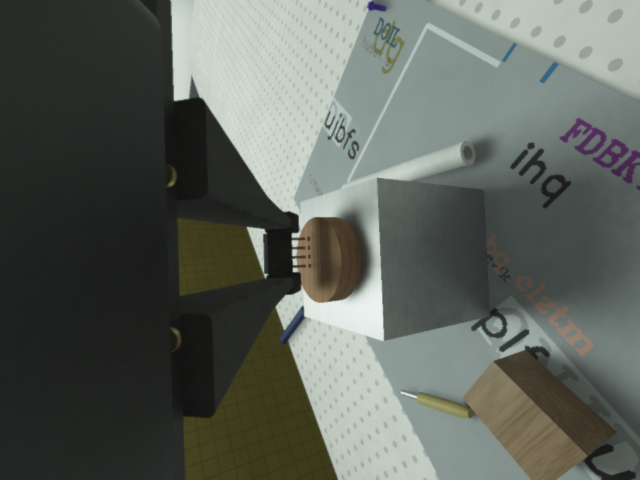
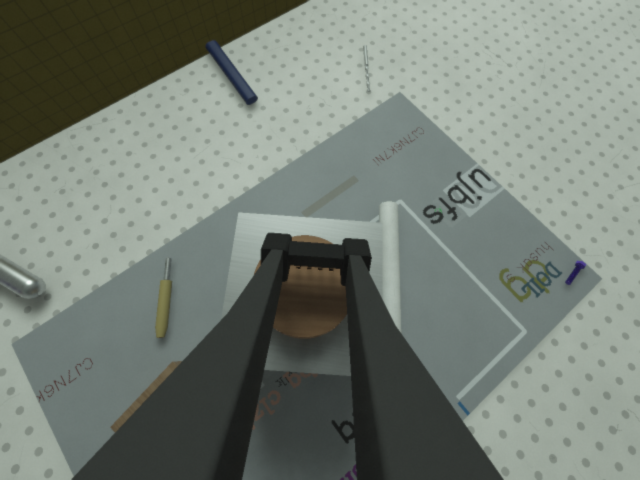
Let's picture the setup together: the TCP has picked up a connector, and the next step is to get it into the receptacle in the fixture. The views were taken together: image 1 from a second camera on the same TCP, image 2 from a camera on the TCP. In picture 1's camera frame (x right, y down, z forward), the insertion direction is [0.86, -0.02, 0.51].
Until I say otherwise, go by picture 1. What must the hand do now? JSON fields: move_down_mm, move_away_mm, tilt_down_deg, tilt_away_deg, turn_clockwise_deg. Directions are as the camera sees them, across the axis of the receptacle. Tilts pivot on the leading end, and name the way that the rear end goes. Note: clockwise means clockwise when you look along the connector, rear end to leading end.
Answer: {"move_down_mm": 0.0, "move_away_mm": 0.2, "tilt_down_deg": 0, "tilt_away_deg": 0, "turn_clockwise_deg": 0}
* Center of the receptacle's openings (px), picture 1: [309, 252]
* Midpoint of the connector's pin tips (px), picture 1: [305, 252]
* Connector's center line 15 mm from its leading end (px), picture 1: [280, 253]
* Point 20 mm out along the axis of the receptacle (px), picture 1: [276, 253]
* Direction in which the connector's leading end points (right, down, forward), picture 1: [0.86, -0.02, 0.51]
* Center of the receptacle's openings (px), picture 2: [314, 267]
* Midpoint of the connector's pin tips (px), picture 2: [315, 266]
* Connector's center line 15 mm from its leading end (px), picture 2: [315, 256]
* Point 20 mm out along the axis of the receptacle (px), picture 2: [315, 254]
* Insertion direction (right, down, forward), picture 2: [-0.02, 0.33, 0.94]
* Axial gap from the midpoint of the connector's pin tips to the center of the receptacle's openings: 2.8 mm
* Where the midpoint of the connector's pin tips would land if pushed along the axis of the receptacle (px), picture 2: [314, 268]
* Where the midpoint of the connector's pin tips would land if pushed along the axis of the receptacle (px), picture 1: [309, 252]
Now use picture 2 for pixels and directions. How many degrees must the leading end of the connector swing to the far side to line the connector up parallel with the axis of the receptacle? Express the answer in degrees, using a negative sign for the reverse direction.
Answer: 0
